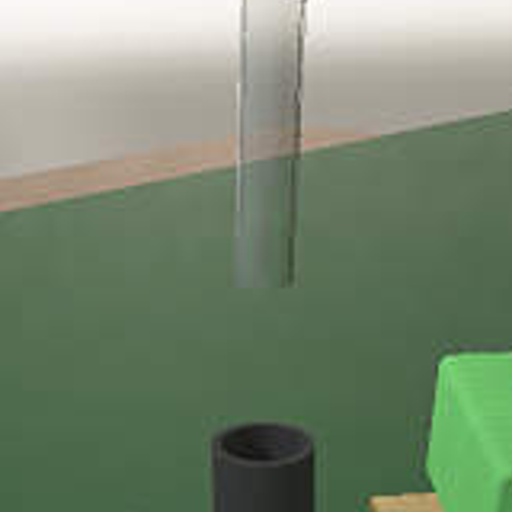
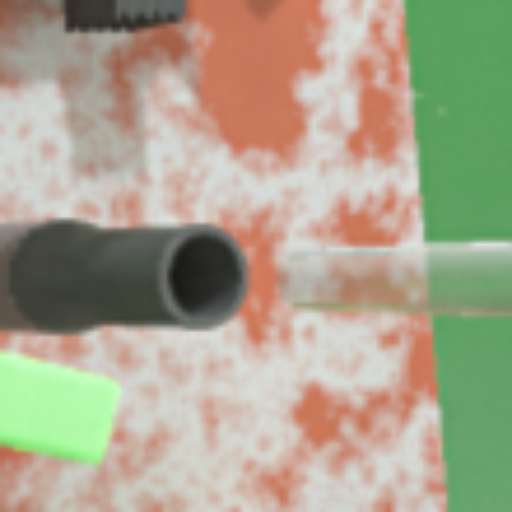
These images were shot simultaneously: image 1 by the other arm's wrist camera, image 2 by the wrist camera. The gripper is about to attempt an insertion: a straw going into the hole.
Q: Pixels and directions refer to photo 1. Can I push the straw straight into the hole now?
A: No. Swing the straw's rear end 3° to the left and 7° away from the viewer, pivoting on its leading end. Then push it straight in.
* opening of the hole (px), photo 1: [262, 442]
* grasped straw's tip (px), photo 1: [263, 278]
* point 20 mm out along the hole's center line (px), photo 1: [260, 319]
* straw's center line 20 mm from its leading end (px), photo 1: [268, 146]
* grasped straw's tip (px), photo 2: [304, 279]
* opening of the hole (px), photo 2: [205, 276]
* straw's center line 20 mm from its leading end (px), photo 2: [378, 279]
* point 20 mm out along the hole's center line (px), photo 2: [282, 276]
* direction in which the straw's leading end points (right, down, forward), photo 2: [-0.47, 0.00, 0.88]
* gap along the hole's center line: 26.4 mm
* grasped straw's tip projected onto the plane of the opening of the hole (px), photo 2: [200, 279]
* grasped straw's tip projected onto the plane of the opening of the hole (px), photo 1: [266, 444]
